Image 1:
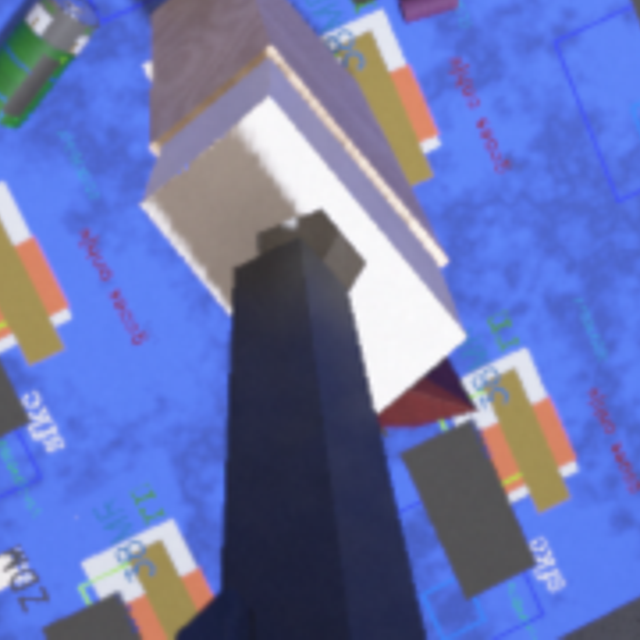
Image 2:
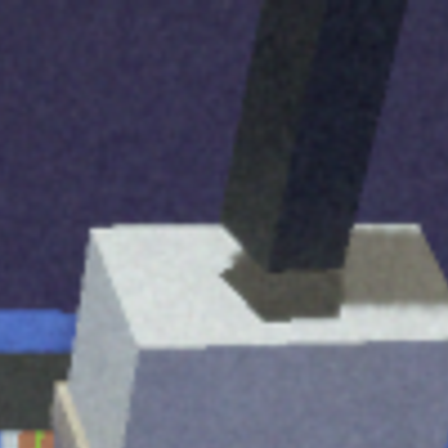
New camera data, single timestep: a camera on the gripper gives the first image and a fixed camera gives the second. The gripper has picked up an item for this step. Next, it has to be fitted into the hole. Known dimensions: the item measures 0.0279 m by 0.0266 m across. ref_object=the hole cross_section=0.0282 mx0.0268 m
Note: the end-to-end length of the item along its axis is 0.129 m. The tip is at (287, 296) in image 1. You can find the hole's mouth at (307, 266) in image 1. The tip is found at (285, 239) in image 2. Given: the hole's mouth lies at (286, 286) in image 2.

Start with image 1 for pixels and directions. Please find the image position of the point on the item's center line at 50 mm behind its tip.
(297, 422)

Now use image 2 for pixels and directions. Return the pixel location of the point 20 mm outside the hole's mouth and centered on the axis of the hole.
(303, 204)

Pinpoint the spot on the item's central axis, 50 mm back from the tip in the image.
(332, 27)

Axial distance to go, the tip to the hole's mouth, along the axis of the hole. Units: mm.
7.2 mm

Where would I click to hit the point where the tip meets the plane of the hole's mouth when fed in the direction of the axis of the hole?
(279, 268)

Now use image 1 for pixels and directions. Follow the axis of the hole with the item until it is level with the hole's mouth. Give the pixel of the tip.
(286, 282)

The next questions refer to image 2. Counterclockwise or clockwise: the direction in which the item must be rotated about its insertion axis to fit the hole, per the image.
clockwise

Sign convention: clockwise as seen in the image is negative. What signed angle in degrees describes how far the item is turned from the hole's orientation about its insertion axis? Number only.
3

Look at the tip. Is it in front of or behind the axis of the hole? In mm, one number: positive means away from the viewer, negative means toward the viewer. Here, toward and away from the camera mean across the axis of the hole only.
5.9

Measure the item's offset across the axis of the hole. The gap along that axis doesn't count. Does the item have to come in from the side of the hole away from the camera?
Yes

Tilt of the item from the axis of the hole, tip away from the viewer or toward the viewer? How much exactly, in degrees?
away, 1°
